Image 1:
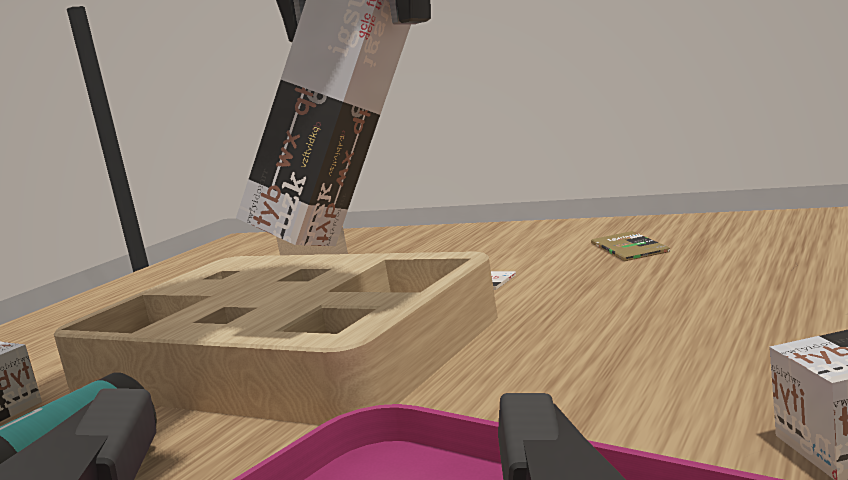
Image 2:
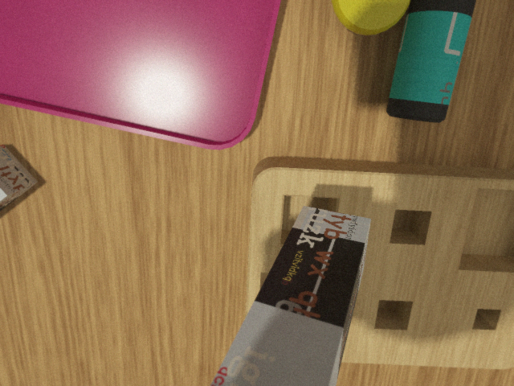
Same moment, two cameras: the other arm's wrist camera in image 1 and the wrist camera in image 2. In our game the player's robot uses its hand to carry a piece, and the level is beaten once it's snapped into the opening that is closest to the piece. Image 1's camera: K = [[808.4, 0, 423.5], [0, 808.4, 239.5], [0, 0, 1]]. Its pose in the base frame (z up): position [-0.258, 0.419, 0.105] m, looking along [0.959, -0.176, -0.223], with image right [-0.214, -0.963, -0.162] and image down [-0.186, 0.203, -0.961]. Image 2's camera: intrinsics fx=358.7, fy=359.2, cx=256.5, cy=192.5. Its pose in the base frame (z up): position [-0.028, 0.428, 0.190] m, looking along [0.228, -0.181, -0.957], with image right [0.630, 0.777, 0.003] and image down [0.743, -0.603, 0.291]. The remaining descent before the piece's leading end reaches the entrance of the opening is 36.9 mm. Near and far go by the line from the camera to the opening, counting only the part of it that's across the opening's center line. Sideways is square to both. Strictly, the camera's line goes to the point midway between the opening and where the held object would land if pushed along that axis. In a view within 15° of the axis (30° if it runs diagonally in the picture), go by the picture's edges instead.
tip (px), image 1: (286, 232)
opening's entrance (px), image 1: (328, 318)
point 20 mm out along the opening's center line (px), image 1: (318, 269)
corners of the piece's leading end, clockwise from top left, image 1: (235, 217), (279, 221), (335, 246), (295, 245)
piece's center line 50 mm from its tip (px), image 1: (329, 104)
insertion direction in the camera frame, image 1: [0.16, 0.96, 0.22]
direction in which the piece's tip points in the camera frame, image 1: [-0.33, 0.93, 0.13]
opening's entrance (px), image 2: (308, 222)
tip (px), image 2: (334, 237)
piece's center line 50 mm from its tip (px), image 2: (299, 335)
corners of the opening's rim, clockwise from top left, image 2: (284, 196), (337, 198), (331, 247), (280, 244)
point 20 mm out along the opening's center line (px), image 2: (314, 237)
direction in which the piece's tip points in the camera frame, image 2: [0.39, -0.53, 0.75]
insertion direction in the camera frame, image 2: [0.00, -0.29, 0.96]
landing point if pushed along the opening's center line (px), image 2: (319, 208)
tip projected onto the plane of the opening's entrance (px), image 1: (306, 325)
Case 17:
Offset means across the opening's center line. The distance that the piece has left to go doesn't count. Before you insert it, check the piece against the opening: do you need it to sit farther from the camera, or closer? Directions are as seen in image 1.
Farther
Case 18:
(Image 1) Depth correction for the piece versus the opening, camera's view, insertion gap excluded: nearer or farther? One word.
farther
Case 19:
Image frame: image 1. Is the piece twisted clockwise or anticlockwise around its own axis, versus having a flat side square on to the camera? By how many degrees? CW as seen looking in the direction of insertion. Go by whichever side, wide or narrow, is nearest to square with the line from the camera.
clockwise, 33 degrees
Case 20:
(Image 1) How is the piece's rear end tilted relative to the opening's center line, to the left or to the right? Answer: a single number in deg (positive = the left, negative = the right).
-29
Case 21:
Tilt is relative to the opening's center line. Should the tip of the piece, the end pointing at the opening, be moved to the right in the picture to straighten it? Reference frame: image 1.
Yes
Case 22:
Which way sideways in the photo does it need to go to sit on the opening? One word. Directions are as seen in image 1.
right
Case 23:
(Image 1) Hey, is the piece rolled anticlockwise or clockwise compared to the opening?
anticlockwise
